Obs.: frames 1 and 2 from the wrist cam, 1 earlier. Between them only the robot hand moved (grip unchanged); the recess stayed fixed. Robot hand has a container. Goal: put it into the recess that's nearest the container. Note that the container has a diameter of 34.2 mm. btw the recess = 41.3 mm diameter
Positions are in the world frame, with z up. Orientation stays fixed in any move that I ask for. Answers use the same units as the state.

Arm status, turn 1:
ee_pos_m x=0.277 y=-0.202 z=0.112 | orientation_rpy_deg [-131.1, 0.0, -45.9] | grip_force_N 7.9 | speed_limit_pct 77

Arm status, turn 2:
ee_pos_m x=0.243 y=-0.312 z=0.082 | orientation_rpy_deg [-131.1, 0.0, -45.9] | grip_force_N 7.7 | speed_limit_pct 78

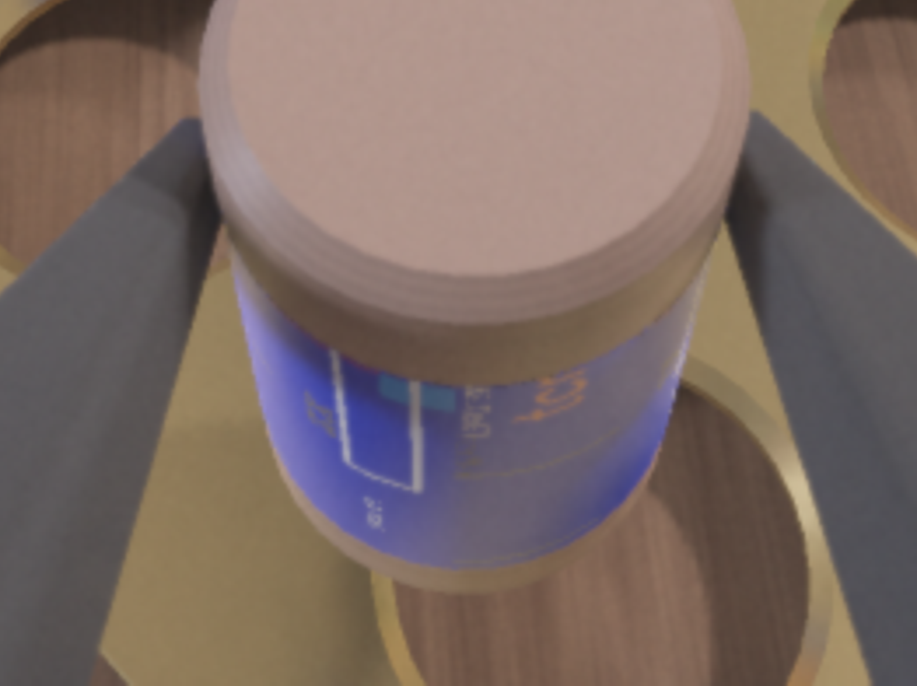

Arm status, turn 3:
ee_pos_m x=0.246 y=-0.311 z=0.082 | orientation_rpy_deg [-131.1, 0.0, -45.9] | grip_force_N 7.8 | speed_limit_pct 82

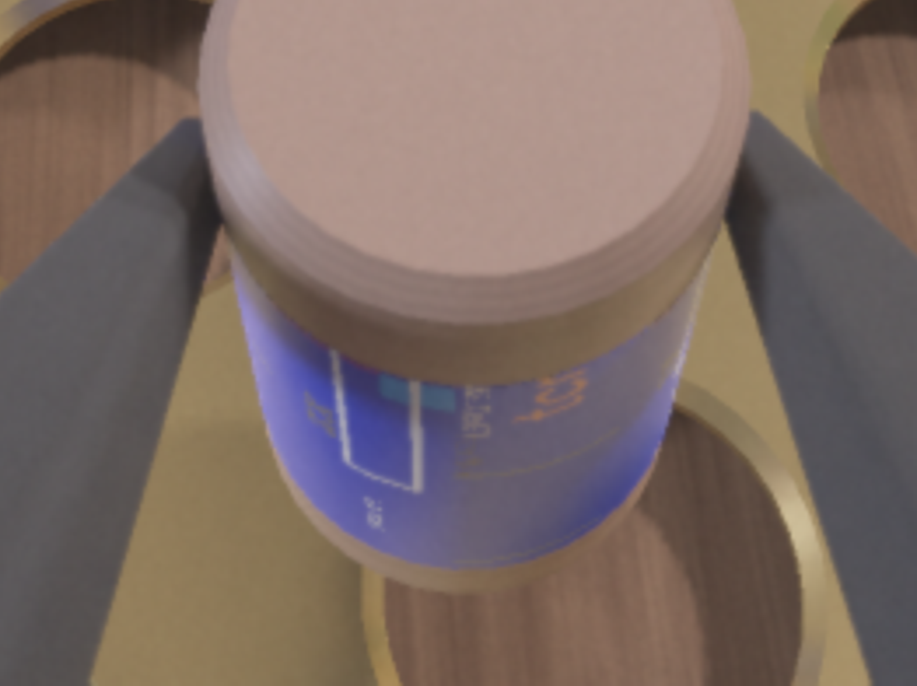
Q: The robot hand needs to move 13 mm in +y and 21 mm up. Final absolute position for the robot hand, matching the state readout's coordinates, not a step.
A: x=0.246 y=-0.298 z=0.103
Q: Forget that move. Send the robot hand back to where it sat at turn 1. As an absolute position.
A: x=0.277 y=-0.202 z=0.112
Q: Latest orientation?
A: [-131.1, 0.0, -45.9]
